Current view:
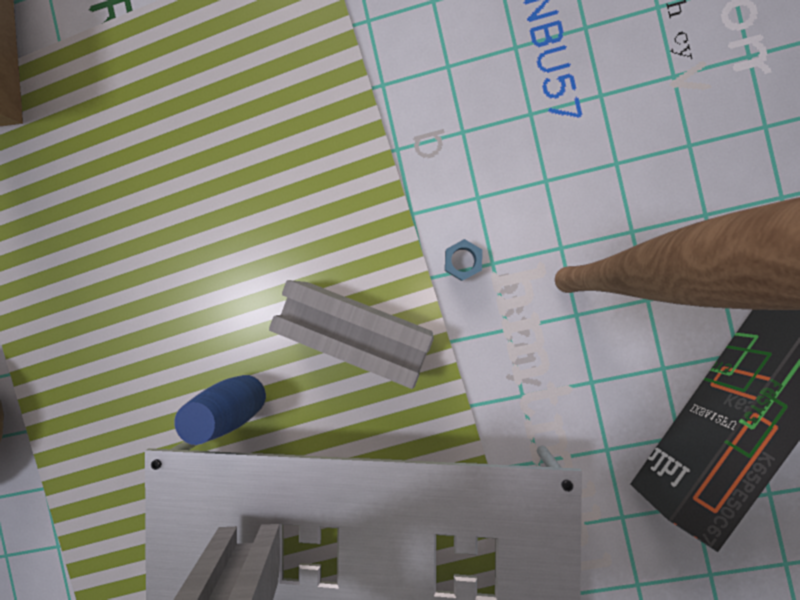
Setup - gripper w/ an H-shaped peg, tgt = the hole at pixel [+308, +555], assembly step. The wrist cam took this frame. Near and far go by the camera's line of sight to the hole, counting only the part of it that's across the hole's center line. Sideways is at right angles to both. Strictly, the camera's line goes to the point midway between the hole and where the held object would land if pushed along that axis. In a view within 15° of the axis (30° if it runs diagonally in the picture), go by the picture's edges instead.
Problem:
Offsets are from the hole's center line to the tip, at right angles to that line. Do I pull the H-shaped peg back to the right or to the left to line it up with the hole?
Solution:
right

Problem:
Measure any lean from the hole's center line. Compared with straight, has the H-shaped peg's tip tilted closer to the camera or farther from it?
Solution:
Farther from the camera.

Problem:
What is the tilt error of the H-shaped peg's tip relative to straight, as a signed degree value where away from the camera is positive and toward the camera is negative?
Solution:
+5.9°

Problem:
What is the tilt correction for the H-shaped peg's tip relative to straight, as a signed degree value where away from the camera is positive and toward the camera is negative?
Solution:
-5.9°

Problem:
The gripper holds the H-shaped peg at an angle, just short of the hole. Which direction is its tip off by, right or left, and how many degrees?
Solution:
Left, 9.6 degrees

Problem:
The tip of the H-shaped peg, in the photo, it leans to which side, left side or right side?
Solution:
left
